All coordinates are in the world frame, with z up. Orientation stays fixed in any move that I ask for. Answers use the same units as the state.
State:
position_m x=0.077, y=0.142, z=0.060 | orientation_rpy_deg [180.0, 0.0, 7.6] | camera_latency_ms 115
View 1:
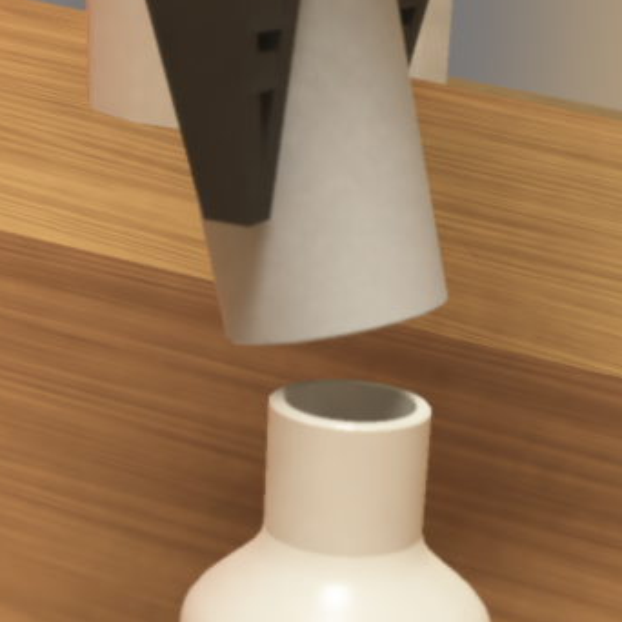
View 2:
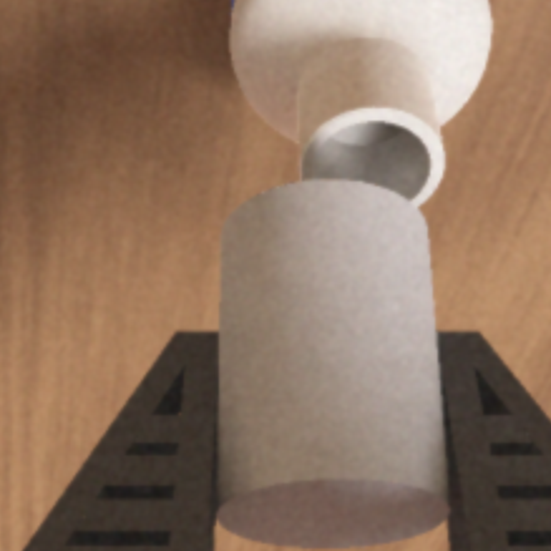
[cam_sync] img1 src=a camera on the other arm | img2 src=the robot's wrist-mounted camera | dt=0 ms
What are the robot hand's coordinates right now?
x=0.077, y=0.142, z=0.060

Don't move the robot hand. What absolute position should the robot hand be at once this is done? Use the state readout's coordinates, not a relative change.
x=0.077, y=0.142, z=0.060
